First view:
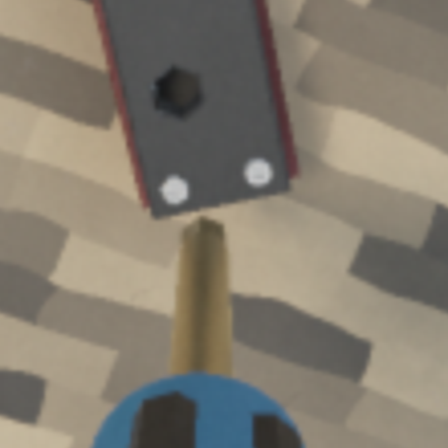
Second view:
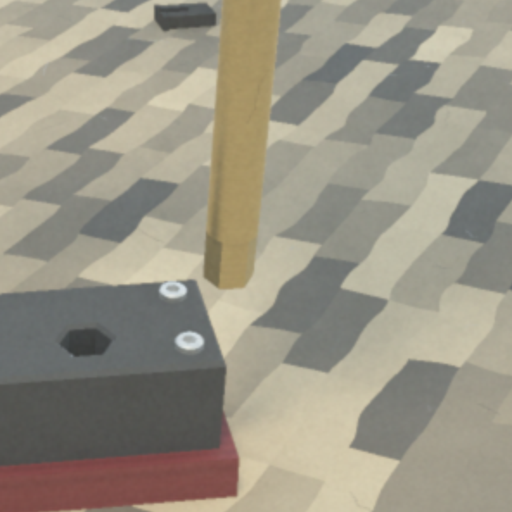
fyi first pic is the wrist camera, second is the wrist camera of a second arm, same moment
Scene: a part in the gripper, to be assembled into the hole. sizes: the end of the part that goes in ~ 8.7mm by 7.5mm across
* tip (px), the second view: (227, 278)
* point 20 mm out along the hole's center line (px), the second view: (86, 242)
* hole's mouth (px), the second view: (85, 339)
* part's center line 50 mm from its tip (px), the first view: (201, 351)

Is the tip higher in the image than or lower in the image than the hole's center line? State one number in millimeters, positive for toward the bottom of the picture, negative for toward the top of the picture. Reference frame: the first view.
24

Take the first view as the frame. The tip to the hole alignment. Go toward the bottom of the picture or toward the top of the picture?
up
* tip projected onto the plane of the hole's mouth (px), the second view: (223, 330)
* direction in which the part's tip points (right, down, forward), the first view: [0.01, -0.32, 0.95]

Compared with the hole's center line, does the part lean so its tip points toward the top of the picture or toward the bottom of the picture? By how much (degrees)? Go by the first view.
0°
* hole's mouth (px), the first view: (177, 93)
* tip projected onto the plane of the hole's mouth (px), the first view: (203, 218)

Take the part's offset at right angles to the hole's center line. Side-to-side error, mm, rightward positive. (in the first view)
5 mm

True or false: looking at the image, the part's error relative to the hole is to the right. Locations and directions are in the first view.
True
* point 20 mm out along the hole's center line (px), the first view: (177, 118)
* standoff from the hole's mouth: 11 mm

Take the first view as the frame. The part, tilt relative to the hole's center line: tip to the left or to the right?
right

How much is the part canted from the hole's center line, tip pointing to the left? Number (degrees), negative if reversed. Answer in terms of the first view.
-2
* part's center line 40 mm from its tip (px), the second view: (246, 64)
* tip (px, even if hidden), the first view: (204, 237)
